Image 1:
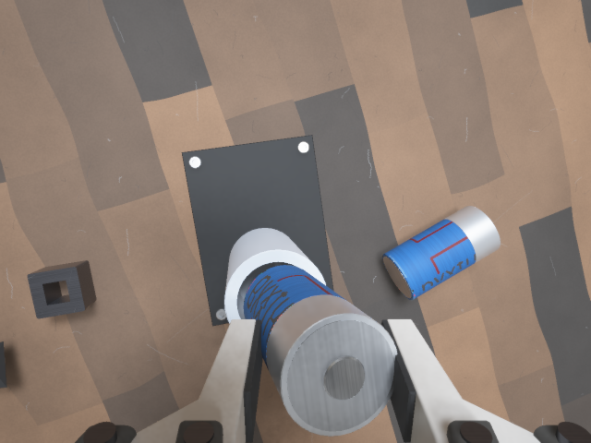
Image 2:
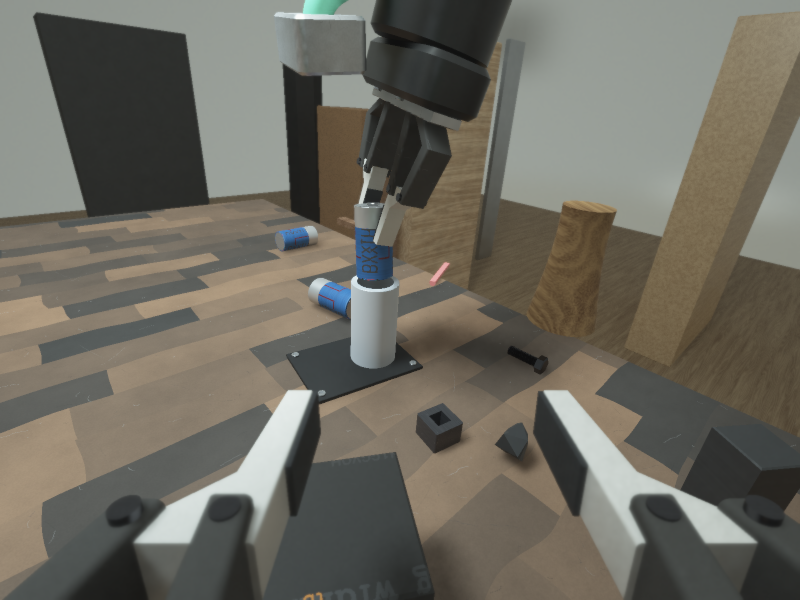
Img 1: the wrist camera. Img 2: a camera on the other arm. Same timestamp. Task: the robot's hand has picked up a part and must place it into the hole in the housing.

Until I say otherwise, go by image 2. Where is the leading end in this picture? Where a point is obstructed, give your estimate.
(374, 275)
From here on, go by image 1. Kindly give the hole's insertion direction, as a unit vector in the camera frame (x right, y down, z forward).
[-0.14, -0.10, 0.98]
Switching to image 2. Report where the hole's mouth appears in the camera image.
(375, 281)
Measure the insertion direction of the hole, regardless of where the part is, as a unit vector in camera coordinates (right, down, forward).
[-0.06, 0.91, 0.42]
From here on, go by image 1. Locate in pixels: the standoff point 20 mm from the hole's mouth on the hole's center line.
(284, 322)
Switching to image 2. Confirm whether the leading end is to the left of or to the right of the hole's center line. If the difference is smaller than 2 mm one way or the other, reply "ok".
ok
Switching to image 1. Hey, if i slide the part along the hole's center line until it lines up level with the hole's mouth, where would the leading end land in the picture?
(281, 300)
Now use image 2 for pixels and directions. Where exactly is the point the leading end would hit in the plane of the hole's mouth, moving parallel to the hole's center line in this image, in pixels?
(374, 280)
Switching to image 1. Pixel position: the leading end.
(283, 304)
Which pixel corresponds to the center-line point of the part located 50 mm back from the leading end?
(342, 376)
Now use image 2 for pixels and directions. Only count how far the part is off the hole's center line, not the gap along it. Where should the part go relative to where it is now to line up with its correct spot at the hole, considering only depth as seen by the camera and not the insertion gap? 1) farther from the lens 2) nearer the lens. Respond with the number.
2
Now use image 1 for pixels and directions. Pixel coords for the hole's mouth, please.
(277, 301)
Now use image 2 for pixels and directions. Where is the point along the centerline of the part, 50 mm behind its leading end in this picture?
(373, 204)
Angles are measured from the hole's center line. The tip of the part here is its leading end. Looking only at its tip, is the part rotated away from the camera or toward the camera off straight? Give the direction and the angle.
Toward the camera, 7°
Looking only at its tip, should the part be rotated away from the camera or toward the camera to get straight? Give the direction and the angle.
Away from the camera, 7°
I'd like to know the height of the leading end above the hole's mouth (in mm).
3.7 mm
